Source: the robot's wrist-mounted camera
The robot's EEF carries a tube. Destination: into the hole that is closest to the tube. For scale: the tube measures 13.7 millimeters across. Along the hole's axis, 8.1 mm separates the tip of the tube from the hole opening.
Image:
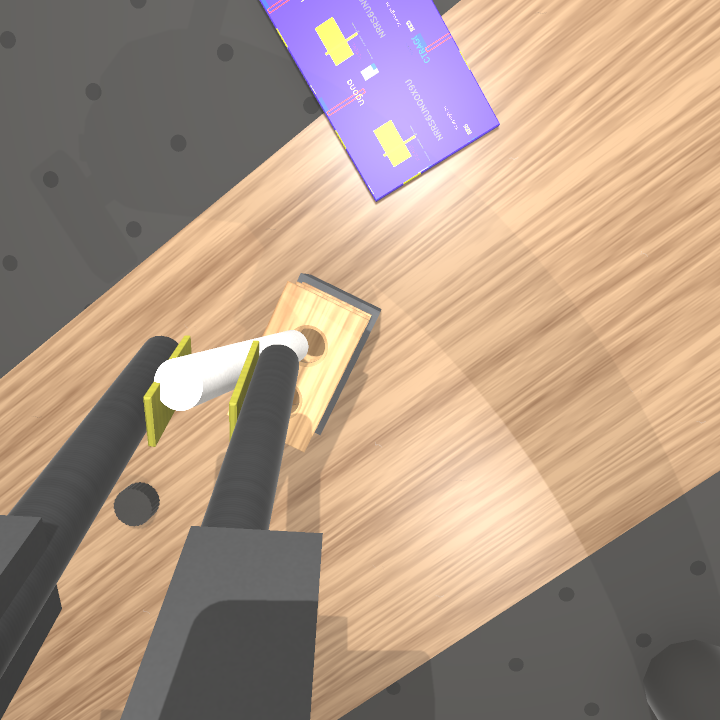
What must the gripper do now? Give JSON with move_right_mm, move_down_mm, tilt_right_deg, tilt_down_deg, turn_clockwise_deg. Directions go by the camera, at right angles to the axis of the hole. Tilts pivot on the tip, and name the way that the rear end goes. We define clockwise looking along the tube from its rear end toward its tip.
{"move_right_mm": 4.6, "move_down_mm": 0.9, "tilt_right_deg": 9, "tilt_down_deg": 0, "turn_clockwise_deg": 0}
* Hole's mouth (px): (307, 346)
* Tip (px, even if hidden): (293, 346)
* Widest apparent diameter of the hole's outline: 35 px
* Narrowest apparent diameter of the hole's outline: 34 px
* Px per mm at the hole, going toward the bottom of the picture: 2.3
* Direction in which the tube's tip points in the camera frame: [0.20, -0.13, 0.97]
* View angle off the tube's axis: 20°
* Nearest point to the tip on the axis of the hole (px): (304, 348)
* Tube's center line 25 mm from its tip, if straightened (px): (281, 353)
